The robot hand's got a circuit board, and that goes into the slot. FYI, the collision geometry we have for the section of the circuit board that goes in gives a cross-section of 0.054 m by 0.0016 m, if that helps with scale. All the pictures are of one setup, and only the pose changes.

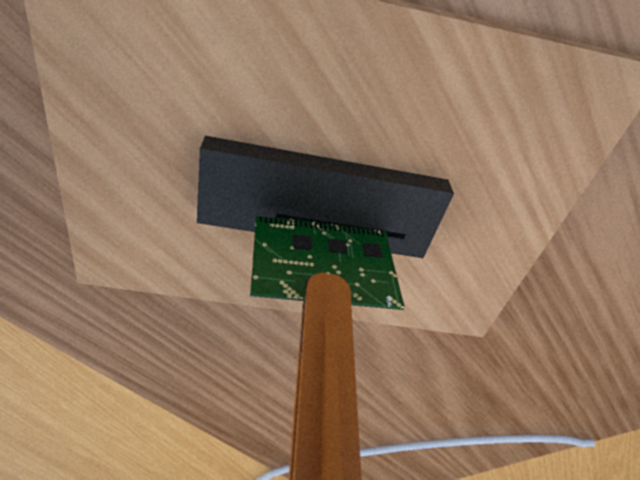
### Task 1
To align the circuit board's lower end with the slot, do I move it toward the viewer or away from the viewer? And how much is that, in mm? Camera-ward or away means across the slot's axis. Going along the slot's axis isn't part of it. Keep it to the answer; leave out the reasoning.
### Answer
away, 3.3 mm

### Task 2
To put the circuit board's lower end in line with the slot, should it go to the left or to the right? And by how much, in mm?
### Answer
right, 8.0 mm

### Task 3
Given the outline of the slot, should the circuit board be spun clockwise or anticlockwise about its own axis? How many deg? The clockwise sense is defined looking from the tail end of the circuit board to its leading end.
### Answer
0°
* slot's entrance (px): [341, 227]
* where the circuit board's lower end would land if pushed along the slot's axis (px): [322, 222]

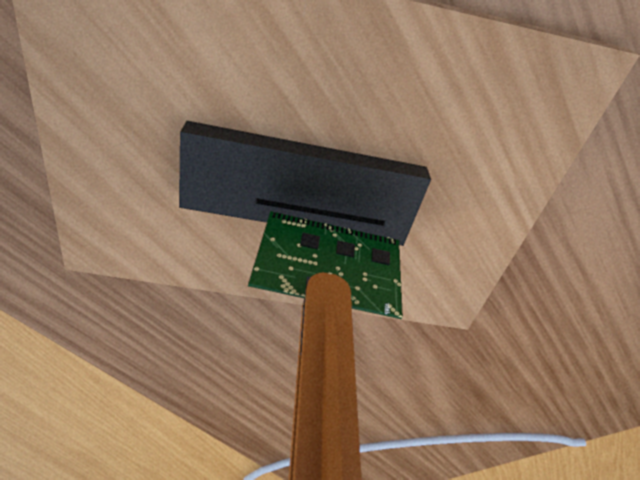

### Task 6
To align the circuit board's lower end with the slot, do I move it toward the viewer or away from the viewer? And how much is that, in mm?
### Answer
toward, 1.1 mm

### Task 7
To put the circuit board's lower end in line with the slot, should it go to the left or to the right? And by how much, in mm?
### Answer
left, 5.5 mm

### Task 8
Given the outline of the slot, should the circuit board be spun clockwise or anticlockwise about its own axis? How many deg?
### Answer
0°
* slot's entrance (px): [321, 213]
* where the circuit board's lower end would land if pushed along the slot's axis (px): [334, 215]

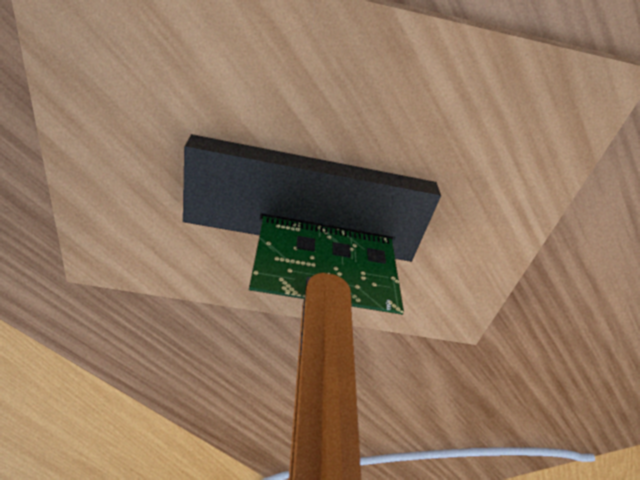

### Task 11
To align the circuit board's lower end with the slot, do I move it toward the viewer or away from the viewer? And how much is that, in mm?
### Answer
0.0 mm

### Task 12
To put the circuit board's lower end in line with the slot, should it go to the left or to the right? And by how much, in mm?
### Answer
0.0 mm

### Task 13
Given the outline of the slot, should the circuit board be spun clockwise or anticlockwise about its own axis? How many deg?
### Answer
0°
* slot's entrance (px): [328, 228]
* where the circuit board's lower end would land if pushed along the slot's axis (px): [328, 228]

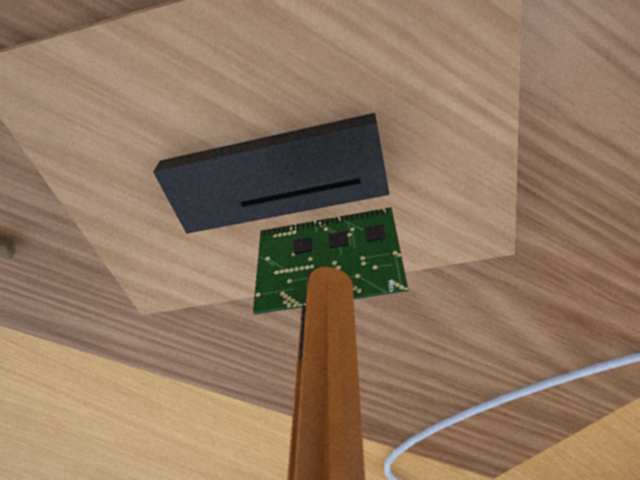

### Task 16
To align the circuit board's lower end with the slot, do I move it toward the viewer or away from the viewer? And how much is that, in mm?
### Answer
away, 3.1 mm

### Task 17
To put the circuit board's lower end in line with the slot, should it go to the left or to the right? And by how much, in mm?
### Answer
left, 11.7 mm

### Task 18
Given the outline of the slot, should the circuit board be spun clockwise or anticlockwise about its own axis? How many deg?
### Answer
anticlockwise, 1°
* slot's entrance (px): [299, 193]
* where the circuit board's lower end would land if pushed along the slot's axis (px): [325, 189]

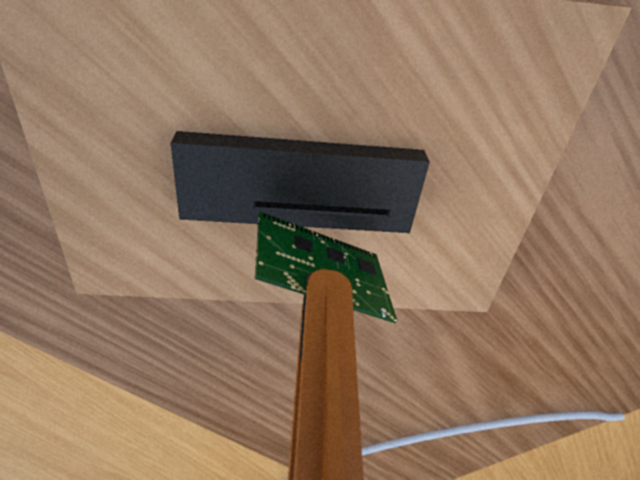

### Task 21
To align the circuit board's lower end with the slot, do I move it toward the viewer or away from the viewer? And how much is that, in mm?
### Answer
toward, 8.3 mm

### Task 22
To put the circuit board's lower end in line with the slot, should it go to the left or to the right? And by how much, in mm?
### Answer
right, 1.6 mm

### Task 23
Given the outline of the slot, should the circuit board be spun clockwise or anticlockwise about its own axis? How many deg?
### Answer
anticlockwise, 21°
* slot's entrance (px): [322, 209]
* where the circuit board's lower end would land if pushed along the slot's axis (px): [319, 225]

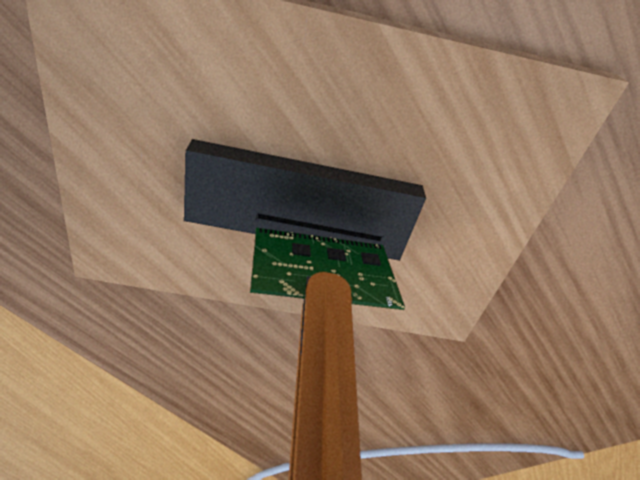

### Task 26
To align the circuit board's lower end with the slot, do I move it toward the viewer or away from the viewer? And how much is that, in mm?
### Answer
away, 2.6 mm

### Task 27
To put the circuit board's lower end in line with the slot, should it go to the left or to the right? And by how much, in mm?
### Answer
left, 0.4 mm

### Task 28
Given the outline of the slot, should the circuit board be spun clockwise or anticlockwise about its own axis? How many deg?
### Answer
0°
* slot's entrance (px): [320, 228]
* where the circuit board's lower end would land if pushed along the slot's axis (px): [321, 224]

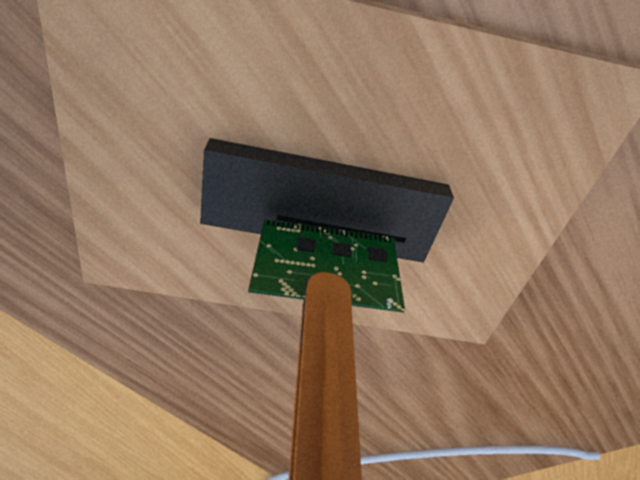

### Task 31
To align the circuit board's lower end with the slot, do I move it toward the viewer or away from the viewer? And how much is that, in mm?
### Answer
away, 2.8 mm

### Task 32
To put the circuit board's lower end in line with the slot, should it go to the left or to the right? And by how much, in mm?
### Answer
right, 5.5 mm

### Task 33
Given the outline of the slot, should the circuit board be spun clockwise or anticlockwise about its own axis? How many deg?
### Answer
clockwise, 3°
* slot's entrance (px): [342, 230]
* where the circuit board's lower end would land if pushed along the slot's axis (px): [329, 225]

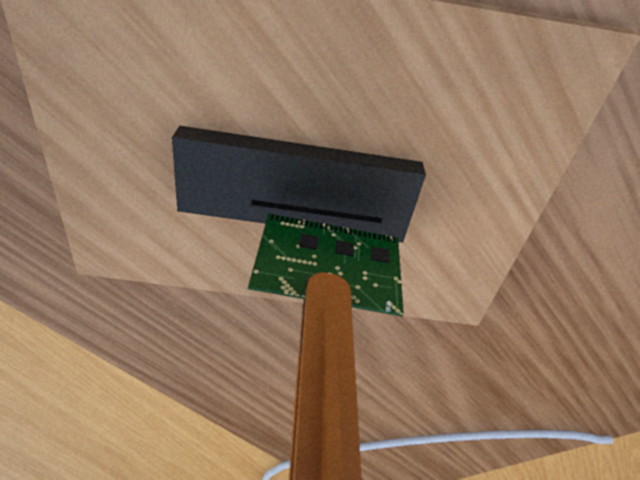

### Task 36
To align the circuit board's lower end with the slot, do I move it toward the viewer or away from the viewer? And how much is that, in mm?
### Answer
toward, 1.1 mm

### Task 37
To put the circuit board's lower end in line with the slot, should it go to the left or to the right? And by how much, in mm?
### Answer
left, 7.0 mm

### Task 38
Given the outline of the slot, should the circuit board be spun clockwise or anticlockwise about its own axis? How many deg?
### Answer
anticlockwise, 2°
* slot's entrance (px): [317, 212]
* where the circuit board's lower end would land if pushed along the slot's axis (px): [333, 215]
